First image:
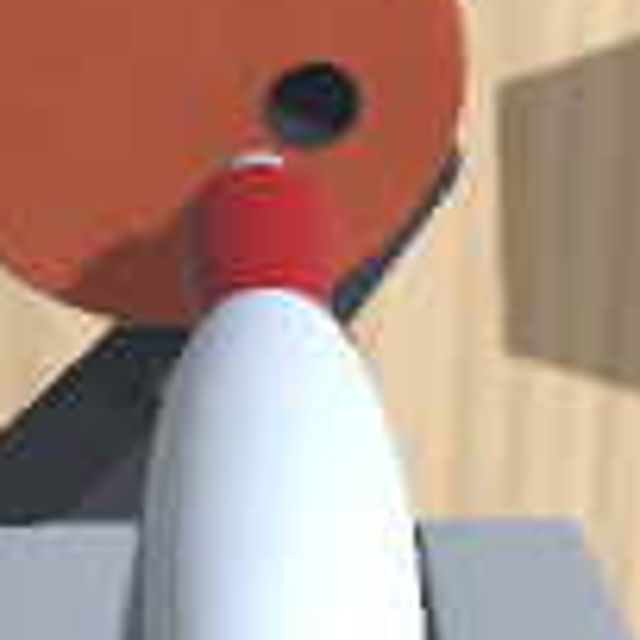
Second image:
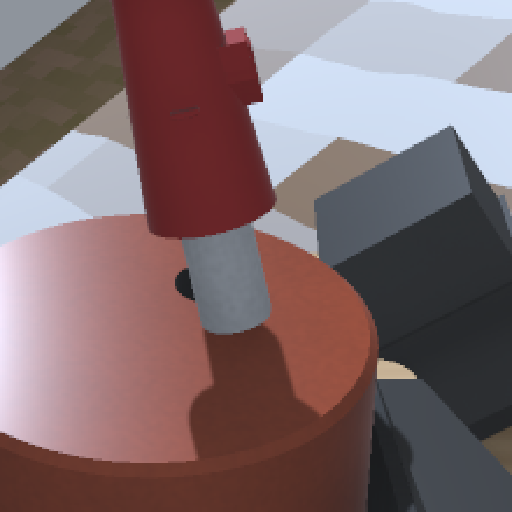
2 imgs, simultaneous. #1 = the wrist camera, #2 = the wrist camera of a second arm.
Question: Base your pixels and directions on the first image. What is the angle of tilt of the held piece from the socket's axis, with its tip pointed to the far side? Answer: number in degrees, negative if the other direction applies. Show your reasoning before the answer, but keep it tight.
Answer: If it were straight, the held piece would be seen about 36° from end-on
It's seen about 20° from end-on
Its back end leans 36 - 20 = 16° to the near side, so its tip points to the far side
Final answer: 16
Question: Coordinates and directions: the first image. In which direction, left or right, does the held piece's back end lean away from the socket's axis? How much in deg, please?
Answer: 0°
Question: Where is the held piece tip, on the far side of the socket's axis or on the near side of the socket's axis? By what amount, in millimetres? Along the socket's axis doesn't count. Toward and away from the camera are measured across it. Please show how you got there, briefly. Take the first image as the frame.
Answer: The first image: tip at [254, 192], socket at [311, 106]
The second image: tip at [236, 318], socket at [213, 282]
Let g be the gap along the axis, d the offset away from the first image's camera, and s the offset to the right in the first image
s ≈ -4.8 mm
In the first image it looks 5.2 mm out along the axis: 0.56 g + 0.83 d + 0.02 s = 5.2
In the second image it looks -3.0 mm out along the axis: 0.85 g - 0.29 d + 0.44 s = -3.0
Solving: g = 0.9 mm, d = 5.8 mm
Final answer: Far side, 5.8 mm
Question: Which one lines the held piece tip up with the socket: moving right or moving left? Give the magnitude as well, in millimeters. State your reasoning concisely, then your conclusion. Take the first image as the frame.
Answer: Tip at [254, 192], socket at [311, 106]
Gap along the axis ≈ 1.0 mm
Pushed straight in, it lands at [253, 184]
Its miss has a component of 65.7 px left
Scale that way ≈ 13.74 px/mm
Offset = 65.7 / 13.74 = 4.8 mm
Final answer: Right, 4.8 mm
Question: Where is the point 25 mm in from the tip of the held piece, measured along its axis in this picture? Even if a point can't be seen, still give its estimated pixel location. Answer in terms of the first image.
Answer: [262, 328]
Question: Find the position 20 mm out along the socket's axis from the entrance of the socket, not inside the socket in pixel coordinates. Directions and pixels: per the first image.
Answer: [333, 283]
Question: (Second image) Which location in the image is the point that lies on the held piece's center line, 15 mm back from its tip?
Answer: [198, 156]
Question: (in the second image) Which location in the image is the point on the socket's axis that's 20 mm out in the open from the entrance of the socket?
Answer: [217, 82]
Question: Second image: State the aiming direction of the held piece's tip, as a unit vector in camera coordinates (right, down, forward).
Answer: [0.23, 0.93, 0.27]
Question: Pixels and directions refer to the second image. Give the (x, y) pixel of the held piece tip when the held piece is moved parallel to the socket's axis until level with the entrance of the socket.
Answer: [236, 327]
